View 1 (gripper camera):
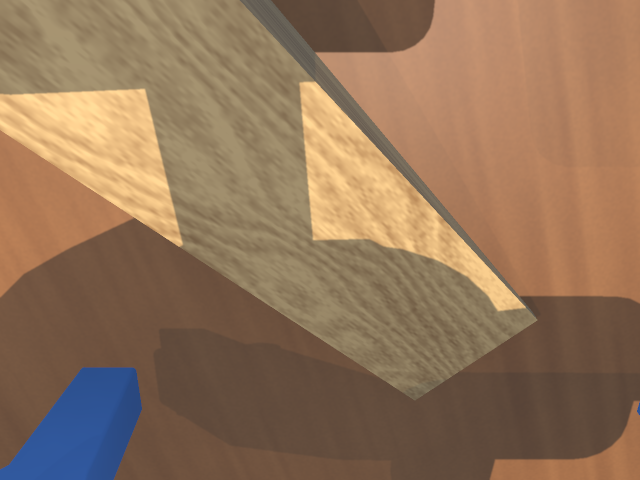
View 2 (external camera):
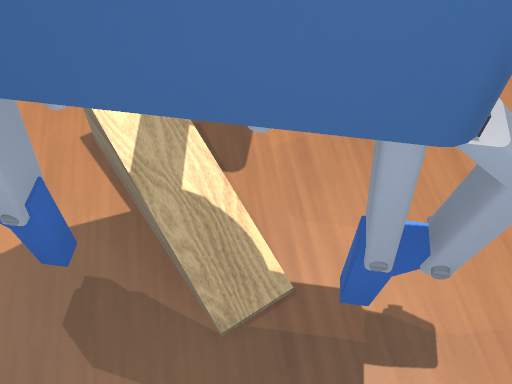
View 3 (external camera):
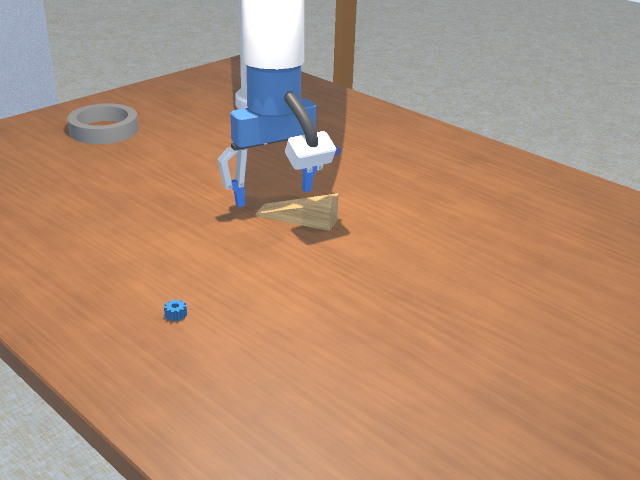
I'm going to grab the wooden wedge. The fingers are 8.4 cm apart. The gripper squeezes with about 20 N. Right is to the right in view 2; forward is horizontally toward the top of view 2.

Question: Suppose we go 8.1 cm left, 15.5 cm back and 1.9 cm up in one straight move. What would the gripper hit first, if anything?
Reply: Nothing
